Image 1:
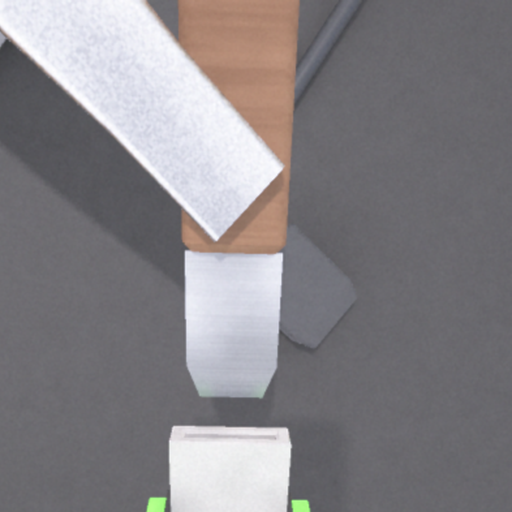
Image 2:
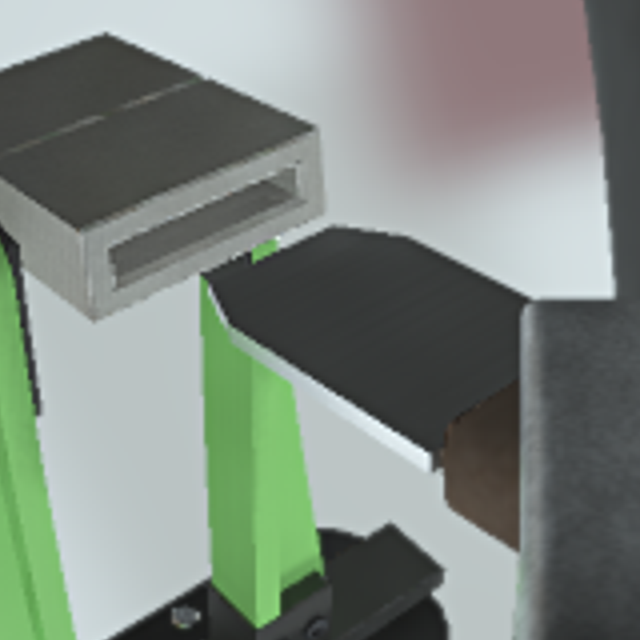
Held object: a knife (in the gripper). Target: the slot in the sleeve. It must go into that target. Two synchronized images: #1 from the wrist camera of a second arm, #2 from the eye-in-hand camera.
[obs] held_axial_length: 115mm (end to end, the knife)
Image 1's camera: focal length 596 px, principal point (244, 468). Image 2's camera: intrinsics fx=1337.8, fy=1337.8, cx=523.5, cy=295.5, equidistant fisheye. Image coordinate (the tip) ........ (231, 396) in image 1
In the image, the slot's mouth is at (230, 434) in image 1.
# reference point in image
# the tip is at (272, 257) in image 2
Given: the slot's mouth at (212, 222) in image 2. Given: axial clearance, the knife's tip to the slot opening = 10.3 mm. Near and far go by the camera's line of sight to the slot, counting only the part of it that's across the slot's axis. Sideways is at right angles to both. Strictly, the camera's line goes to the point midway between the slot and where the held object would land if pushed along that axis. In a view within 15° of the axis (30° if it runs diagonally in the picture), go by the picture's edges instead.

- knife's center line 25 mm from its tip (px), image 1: (233, 293)
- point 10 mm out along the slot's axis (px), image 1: (231, 397)
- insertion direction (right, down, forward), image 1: [-0.03, 0.90, 0.44]
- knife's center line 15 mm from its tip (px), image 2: (372, 315)
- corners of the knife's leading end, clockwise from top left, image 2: (207, 283), (332, 224), (333, 233), (208, 292)
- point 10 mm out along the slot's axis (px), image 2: (270, 256)
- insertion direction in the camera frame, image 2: [-0.73, -0.37, 0.58]
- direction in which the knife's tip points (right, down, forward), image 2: [-0.73, -0.37, 0.58]
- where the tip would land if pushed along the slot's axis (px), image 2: (212, 222)
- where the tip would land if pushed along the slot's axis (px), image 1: (230, 434)
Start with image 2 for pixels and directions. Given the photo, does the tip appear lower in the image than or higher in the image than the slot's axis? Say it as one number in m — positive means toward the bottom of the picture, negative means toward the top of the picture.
0.0000
